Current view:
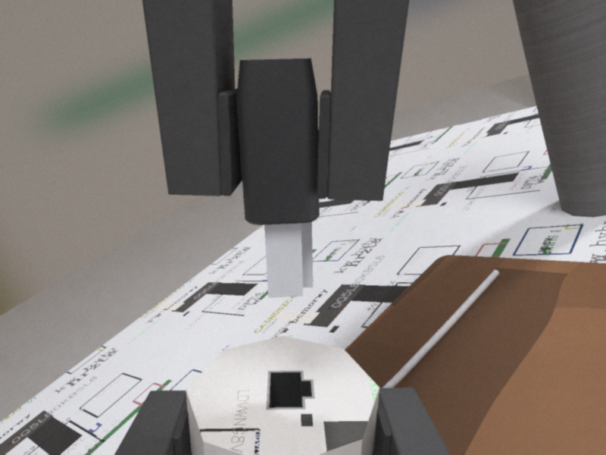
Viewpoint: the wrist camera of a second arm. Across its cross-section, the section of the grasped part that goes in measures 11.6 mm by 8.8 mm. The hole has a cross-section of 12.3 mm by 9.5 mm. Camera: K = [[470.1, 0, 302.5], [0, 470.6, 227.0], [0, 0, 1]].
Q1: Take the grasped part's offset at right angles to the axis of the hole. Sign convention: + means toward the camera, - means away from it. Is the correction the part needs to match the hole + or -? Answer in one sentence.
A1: The correction is -.
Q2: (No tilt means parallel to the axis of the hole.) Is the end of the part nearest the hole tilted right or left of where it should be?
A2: right
